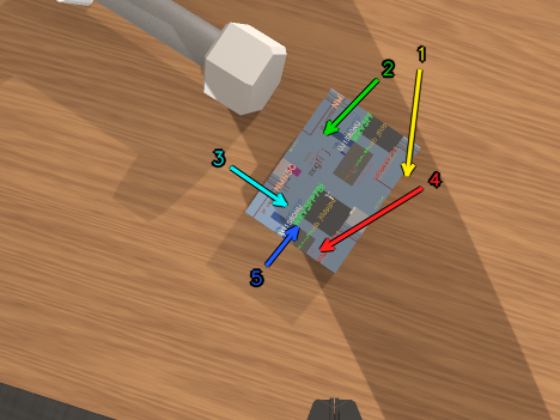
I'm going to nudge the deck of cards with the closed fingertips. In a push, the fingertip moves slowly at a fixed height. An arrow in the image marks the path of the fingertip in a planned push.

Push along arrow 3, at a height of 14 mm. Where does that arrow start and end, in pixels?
From (231, 167) to (284, 204)

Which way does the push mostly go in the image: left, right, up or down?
right

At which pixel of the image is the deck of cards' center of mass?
(333, 182)

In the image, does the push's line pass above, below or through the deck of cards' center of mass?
Below it

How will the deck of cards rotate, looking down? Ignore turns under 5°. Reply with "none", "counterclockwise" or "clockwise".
counterclockwise
